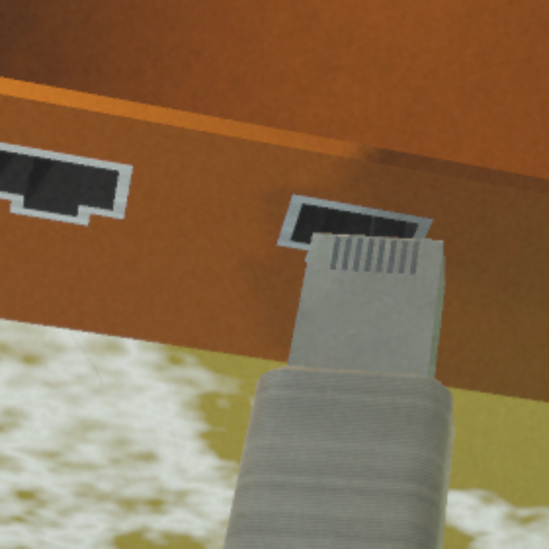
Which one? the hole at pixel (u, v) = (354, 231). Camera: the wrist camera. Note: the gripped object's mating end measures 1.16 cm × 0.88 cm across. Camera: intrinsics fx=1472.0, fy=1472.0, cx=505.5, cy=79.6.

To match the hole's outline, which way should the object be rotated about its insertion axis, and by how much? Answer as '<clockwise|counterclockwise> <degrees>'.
clockwise 16
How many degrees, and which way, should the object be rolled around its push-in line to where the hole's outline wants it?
16° clockwise.
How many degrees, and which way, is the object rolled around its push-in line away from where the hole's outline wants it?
16° counterclockwise.
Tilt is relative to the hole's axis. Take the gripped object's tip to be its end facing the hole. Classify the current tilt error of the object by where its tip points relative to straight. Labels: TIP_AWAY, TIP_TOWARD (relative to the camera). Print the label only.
TIP_AWAY
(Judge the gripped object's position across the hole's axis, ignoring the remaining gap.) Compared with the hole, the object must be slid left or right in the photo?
Left
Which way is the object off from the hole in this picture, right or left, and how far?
Right, 2.7 mm
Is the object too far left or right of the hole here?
right
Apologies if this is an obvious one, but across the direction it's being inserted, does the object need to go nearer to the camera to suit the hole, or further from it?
further
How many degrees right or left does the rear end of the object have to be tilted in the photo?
4° right.
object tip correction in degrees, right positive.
-4
